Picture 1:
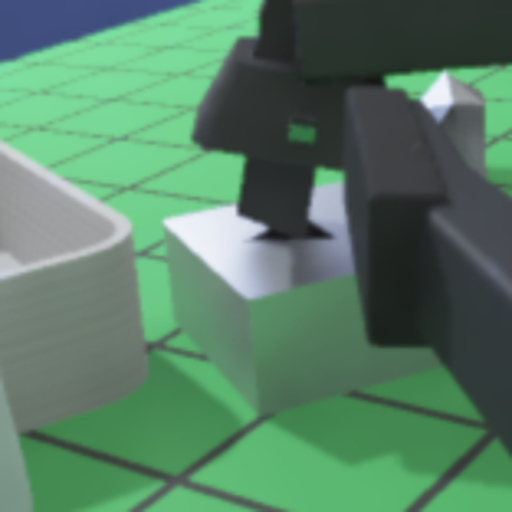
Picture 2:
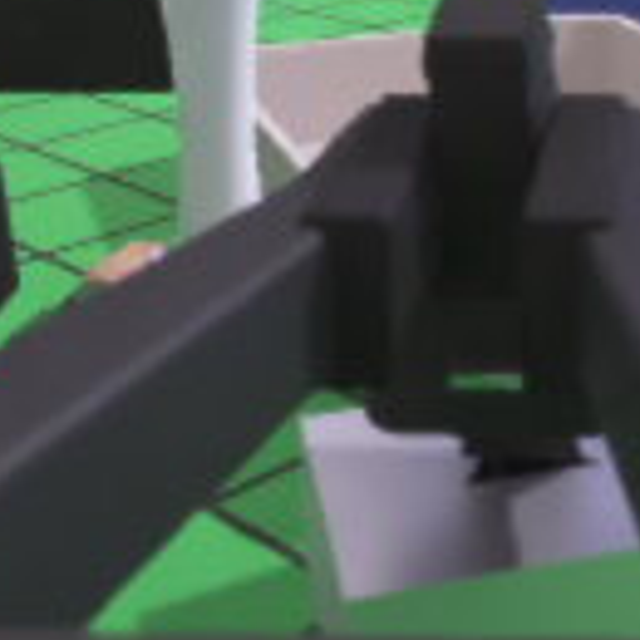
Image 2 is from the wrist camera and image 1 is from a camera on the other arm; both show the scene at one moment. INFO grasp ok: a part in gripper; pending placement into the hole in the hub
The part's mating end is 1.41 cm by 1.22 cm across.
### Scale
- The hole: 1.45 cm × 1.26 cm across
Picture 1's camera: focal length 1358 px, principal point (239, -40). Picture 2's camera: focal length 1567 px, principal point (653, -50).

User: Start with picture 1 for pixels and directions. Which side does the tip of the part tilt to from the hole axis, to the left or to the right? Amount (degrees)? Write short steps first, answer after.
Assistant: Tip at (281, 223)
20 mm back along its center line: (299, 113)
If it were straight, that would be at (270, 112)
The difference has a component of 29.3 px to the right
At about 5.82 px/mm, that's 29.3 / 5.82 = 5.0 mm
Its upper end leans asin(5.0 / 20) = 14° that way, so its tip points to the left
So: 14° left
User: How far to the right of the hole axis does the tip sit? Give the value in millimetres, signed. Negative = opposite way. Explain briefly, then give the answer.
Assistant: Tip at (281, 223), hole at (293, 230)
Gap along the axis ≈ 1.5 mm
Pushed straight in, it lands at (281, 231)
Its miss has a component of 11.7 px to the left
Scale that way ≈ 5.74 px/mm
Offset = 11.7 / 5.74 = 2.0 mm
So: -2.0
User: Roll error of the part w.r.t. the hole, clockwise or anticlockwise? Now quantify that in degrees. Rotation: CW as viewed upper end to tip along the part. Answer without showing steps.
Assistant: 23° clockwise
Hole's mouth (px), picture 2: (523, 455)
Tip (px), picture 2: (525, 435)
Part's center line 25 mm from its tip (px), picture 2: (510, 264)
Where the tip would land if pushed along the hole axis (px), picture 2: (526, 446)
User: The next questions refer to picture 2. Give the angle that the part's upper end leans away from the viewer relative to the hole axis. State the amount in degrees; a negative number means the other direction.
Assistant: -14
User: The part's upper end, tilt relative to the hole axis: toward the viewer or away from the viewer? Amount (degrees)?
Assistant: 14° toward
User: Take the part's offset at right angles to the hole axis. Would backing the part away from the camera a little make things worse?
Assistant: Yes
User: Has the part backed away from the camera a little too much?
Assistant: Yes
